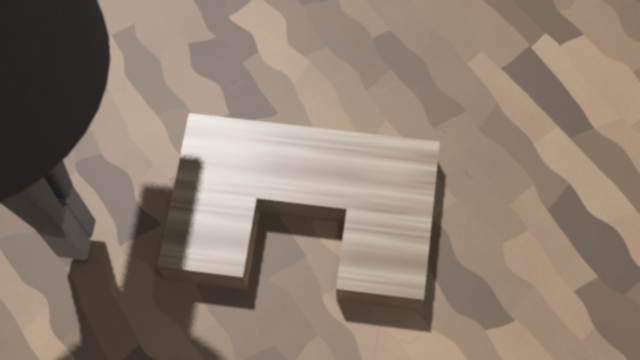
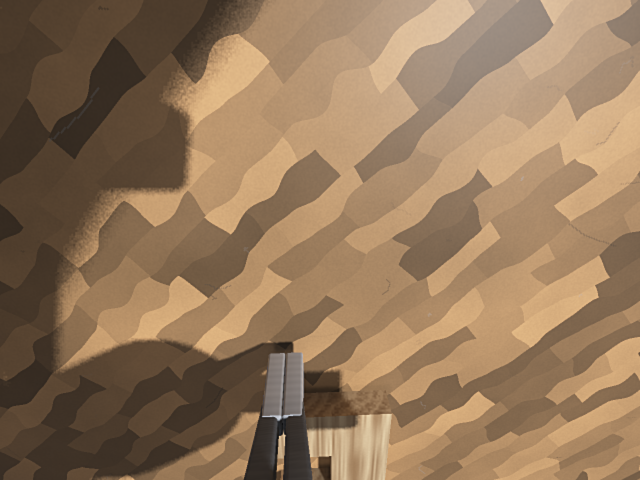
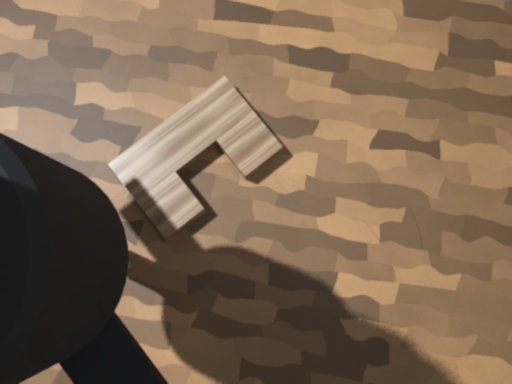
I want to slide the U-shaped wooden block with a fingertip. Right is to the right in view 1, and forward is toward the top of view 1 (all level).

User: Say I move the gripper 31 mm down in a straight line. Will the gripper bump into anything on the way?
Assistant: Yes.
